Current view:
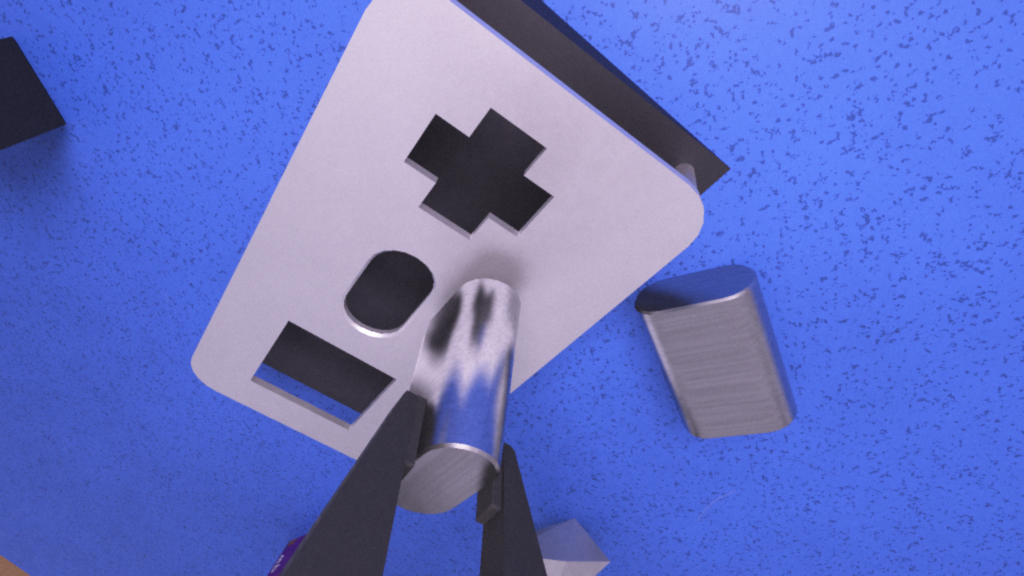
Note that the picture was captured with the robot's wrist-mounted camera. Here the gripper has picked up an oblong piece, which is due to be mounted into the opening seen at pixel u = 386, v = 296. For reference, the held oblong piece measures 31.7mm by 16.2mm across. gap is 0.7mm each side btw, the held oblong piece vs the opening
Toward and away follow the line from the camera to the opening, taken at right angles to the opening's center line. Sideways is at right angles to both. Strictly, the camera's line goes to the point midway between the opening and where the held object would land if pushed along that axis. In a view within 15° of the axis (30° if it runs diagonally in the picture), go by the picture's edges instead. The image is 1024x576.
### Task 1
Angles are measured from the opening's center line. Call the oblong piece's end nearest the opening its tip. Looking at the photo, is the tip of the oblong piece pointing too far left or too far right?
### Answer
It's pointing too far left.
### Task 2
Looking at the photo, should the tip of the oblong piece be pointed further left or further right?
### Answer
It should be pointed further right.
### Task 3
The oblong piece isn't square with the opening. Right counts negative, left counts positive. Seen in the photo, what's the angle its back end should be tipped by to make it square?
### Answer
3.6°
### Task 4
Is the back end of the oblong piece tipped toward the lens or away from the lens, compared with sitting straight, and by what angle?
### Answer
Away from the lens, 2.2°
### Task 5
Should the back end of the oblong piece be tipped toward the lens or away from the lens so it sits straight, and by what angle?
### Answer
Toward the lens, 2.2°
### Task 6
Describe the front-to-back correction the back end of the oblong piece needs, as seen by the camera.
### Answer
Leaning toward the camera
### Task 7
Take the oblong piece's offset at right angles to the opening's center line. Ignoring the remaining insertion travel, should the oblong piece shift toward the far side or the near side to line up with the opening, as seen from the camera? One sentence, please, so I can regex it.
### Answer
It should shift toward the far side.
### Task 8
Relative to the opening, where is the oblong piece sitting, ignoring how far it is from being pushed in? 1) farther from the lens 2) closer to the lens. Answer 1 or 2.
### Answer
2
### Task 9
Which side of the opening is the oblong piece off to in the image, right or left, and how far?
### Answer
Right, 22.7 mm
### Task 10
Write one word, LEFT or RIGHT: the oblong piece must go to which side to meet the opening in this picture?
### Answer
LEFT
